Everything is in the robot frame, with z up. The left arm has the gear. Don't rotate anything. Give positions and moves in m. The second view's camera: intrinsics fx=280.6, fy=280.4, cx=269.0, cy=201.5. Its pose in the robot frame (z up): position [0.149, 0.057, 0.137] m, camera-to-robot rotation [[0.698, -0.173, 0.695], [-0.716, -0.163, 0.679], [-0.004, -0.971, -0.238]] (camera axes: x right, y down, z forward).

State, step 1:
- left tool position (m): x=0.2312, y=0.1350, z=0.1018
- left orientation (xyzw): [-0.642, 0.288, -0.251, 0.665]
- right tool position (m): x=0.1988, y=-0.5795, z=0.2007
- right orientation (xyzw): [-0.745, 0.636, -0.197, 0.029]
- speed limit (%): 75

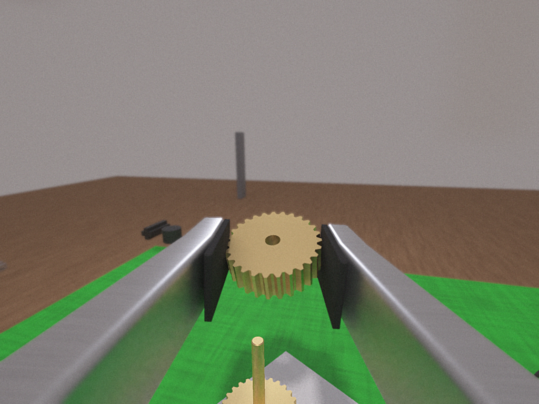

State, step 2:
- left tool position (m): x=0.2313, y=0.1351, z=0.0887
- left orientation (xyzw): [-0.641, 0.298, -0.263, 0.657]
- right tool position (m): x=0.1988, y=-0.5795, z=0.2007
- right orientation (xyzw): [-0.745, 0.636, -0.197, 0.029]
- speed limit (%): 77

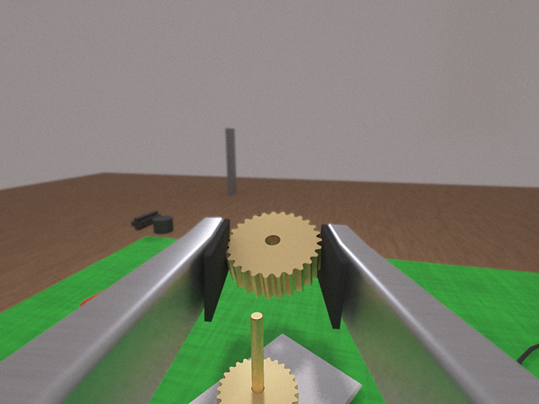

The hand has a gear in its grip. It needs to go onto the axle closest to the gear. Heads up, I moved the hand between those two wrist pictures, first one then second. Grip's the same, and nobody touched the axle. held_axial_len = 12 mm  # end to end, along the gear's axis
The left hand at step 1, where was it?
x=0.2312, y=0.1350, z=0.1018
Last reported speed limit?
77%
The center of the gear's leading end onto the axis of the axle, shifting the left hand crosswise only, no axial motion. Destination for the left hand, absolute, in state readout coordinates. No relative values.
x=0.2250, y=0.1405, z=0.0887
